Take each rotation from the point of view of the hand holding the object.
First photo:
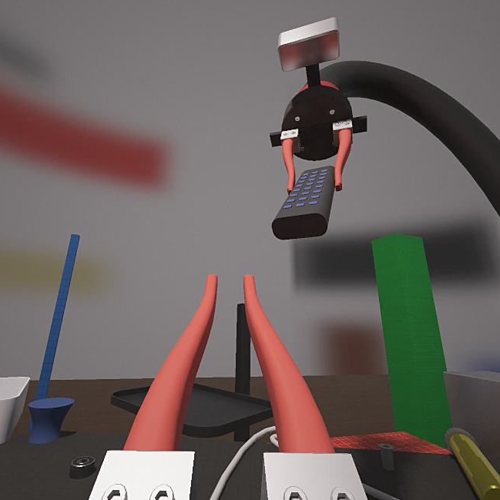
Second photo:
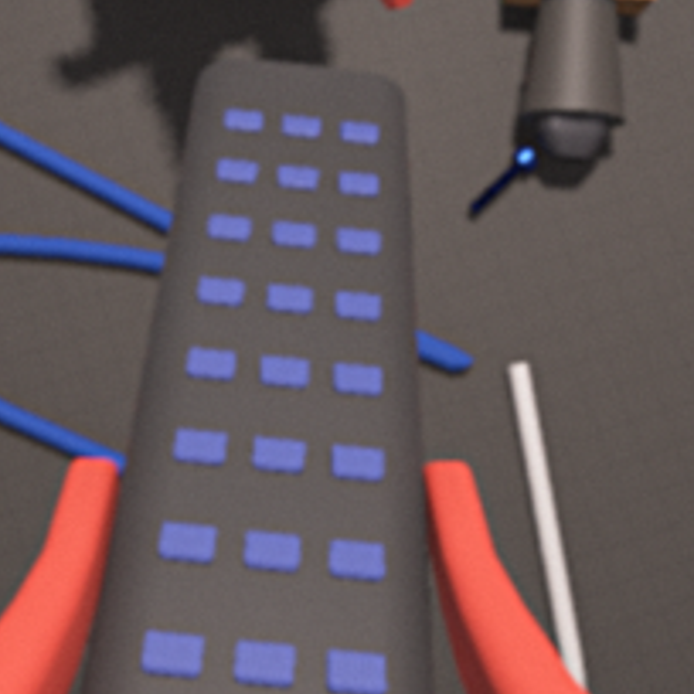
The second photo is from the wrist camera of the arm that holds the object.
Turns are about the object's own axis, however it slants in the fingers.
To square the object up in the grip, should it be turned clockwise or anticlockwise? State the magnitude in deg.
Anticlockwise, 5°
